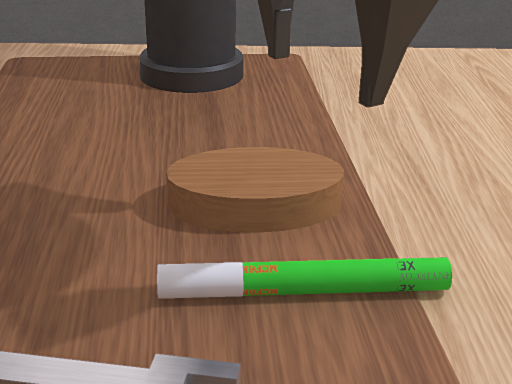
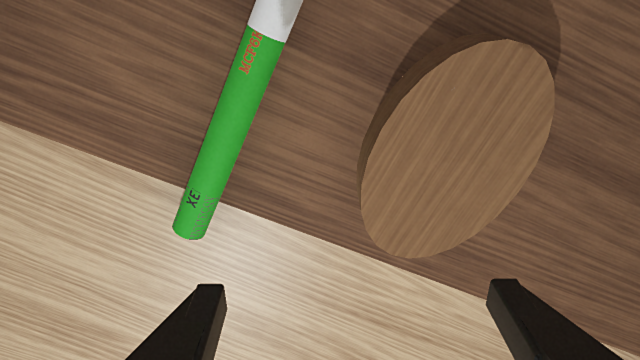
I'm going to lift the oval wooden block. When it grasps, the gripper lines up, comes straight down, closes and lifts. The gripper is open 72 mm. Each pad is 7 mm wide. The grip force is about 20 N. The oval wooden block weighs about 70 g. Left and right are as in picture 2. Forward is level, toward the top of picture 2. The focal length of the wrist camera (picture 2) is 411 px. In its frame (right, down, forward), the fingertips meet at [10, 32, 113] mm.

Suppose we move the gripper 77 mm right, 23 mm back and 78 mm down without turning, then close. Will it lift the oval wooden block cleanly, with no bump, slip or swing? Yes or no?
No
